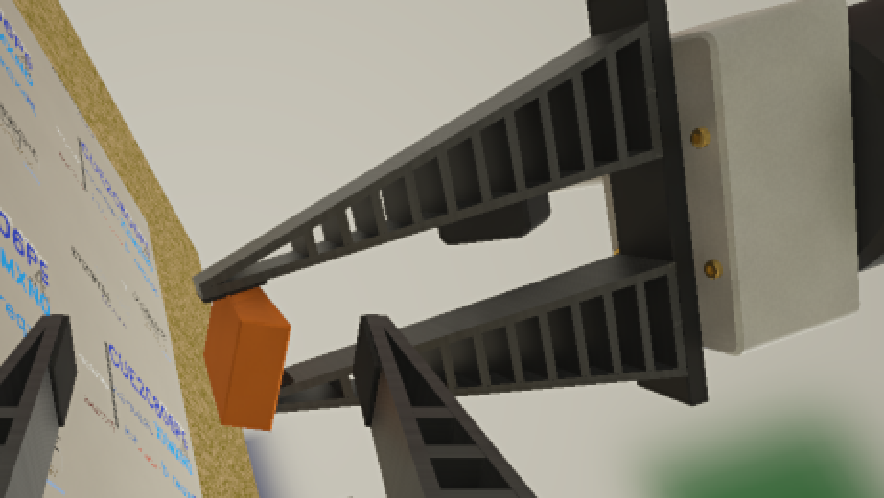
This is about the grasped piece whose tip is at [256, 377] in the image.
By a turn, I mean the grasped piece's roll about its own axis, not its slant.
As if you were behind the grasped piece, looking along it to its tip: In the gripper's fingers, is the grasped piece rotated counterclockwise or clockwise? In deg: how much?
Counterclockwise, 25°
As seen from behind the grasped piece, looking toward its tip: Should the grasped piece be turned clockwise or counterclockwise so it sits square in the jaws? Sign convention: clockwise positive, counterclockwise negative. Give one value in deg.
25
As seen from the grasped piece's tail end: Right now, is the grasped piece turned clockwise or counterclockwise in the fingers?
Counterclockwise
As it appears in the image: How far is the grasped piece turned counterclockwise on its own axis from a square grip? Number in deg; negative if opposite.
-25
